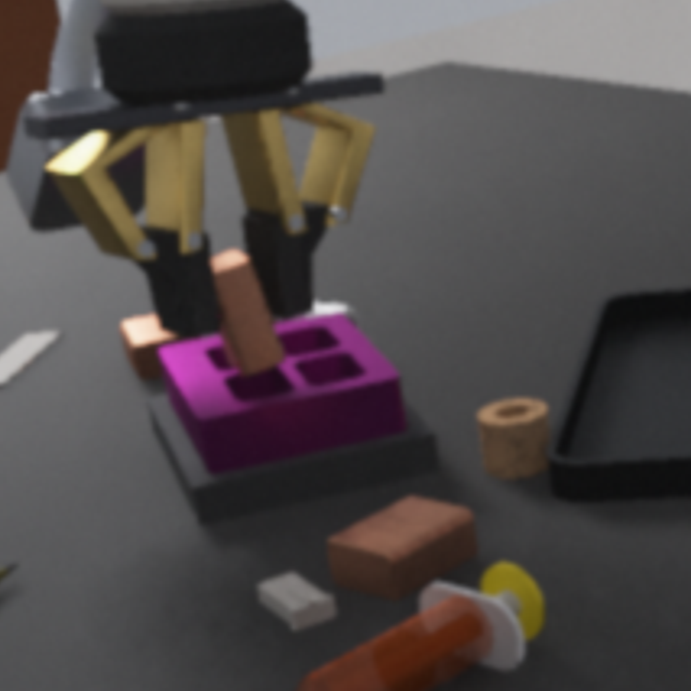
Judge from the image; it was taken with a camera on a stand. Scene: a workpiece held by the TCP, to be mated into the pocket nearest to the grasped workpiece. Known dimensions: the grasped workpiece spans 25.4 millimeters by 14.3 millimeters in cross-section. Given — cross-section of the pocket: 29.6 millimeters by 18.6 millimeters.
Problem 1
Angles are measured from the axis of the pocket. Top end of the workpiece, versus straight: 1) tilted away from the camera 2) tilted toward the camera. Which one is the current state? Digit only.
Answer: 1
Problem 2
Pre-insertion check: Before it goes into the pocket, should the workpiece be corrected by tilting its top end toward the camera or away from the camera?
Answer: Its top end should be tilted 4° toward the camera.
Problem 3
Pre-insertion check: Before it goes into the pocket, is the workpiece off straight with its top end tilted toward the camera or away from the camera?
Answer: Its top end is tilted 4° away from the camera.
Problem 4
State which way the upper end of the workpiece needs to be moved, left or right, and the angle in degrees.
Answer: Right, 10 degrees
